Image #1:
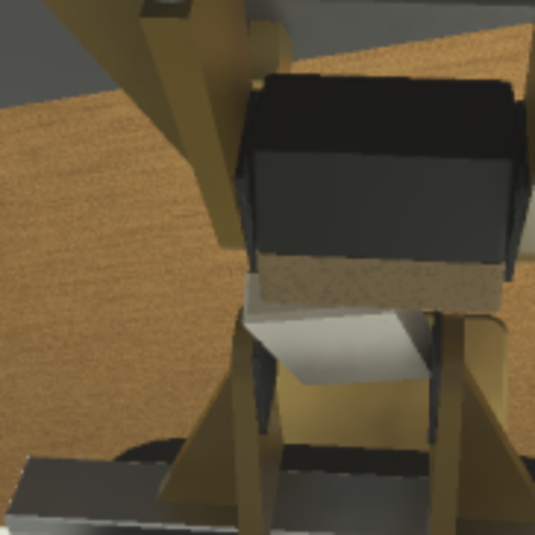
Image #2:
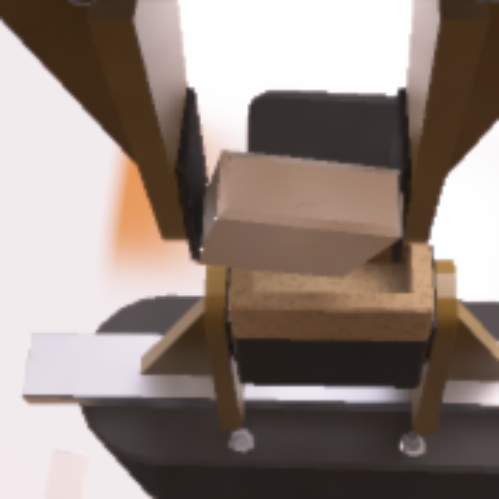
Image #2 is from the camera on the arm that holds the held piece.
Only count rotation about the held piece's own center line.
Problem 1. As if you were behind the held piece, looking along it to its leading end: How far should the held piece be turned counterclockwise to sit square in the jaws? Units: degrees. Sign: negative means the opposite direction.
+2.7
